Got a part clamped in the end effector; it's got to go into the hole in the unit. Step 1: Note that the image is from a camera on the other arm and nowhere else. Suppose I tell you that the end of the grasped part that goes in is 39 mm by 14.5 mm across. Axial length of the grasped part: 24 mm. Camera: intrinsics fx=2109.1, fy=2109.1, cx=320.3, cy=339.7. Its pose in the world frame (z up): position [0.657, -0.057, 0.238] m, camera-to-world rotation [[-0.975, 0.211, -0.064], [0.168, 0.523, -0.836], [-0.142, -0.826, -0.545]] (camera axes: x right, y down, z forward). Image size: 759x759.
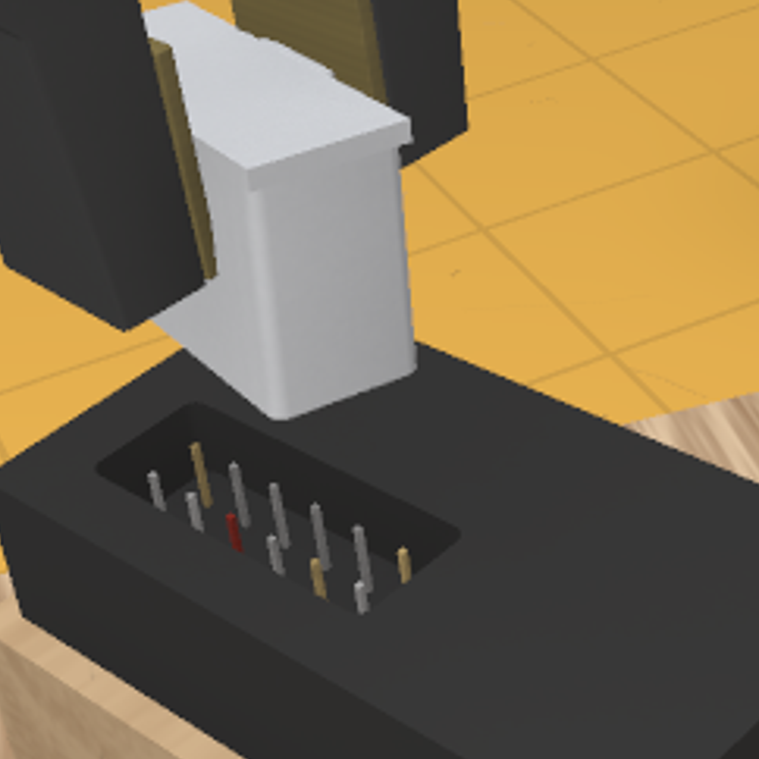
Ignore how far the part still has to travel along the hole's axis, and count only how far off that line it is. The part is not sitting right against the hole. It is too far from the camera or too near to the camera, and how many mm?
Too near to the camera, by 2.9 mm.

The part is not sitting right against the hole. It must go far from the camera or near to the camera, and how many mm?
Far from the camera, by 2.9 mm.

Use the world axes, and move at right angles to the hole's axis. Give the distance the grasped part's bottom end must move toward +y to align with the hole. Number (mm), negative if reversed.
-3.0

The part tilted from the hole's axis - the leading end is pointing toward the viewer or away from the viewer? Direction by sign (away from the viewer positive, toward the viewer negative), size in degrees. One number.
-5

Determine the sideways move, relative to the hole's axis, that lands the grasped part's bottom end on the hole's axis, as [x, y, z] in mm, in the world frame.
[0.7, -3.0, 0.0]

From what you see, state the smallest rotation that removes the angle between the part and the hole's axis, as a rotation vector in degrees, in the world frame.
[-5, 4, 0]

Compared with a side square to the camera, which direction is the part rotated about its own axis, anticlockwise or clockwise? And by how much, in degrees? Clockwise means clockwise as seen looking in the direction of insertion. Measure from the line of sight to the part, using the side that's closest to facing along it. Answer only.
anticlockwise, 25°

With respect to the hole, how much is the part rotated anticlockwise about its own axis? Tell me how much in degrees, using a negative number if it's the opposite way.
-14

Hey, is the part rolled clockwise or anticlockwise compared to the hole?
clockwise

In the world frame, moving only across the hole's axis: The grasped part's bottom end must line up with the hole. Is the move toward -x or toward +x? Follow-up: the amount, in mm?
+x, 0.7 mm

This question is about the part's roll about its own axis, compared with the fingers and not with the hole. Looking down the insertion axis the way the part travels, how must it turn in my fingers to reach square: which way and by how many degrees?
Counterclockwise, 10 degrees

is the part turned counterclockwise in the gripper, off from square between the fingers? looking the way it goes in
no
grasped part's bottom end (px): (243, 317)
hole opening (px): (270, 499)
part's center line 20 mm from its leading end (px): (218, 114)
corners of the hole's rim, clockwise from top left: (88, 469), (193, 398), (468, 532), (360, 618)
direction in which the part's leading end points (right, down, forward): [0.09, 0.88, 0.46]
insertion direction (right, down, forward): [0.14, 0.83, 0.55]
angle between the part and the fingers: 7°
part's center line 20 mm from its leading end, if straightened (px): (205, 125)
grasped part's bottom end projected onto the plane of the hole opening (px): (282, 515)
